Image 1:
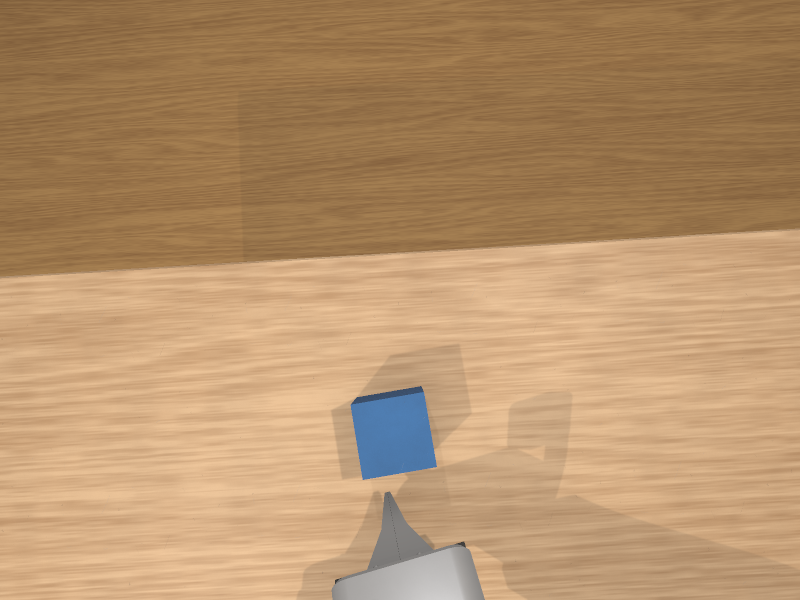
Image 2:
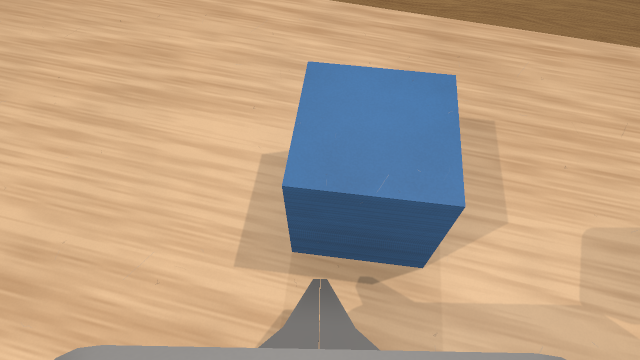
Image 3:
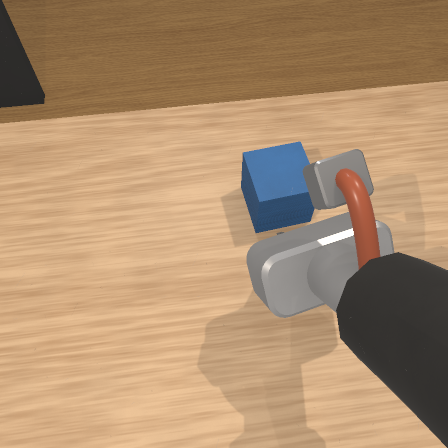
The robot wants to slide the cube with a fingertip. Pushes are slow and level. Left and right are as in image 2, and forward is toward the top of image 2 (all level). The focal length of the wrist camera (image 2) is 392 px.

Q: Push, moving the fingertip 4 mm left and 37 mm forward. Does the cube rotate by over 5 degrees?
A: Yes
